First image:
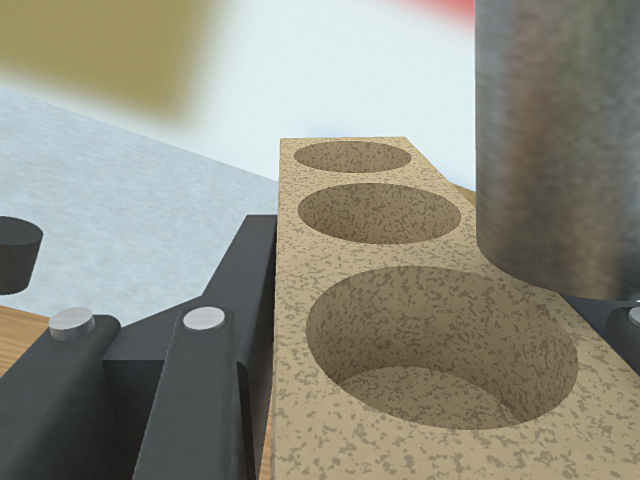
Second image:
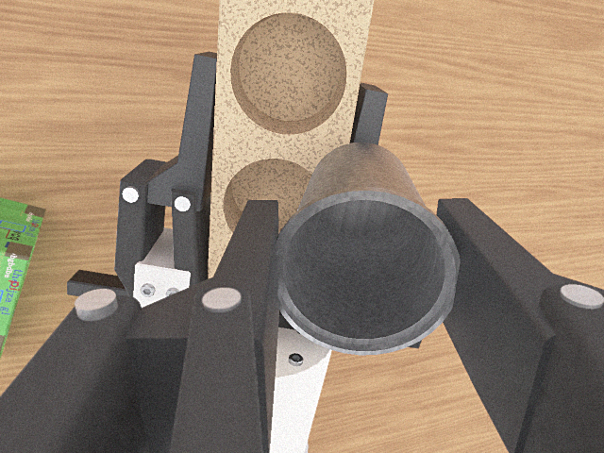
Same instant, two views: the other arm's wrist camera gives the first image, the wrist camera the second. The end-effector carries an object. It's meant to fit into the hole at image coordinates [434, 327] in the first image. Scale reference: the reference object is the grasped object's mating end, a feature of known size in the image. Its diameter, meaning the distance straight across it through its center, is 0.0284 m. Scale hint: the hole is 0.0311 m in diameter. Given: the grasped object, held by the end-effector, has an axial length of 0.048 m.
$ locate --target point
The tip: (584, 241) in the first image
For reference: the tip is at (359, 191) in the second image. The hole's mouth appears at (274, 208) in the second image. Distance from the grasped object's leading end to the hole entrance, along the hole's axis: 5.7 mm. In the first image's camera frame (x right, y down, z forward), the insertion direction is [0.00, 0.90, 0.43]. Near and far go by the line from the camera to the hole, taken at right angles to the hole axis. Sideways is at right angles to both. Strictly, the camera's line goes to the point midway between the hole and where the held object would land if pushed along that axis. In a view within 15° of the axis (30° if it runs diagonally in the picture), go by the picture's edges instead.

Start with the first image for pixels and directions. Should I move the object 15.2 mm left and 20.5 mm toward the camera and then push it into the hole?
Not yet. Swing the object's rear end 4.9° right and 4.0° away from the camera, pivoting on its tip. Then make that move, and push it straight in.
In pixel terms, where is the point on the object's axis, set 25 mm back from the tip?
(616, 47)
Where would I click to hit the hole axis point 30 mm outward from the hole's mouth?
(469, 61)
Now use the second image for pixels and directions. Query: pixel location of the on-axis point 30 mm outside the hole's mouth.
(268, 255)
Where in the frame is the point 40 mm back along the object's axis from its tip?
(361, 259)
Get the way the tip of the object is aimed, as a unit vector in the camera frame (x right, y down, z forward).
[0.10, -0.42, 0.90]
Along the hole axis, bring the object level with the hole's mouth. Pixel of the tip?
(356, 184)
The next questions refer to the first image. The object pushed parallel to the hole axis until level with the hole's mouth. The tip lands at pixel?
(574, 277)
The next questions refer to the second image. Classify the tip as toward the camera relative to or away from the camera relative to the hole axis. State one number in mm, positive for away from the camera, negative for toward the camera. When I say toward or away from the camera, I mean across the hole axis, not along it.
-4.8
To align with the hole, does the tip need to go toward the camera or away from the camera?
away
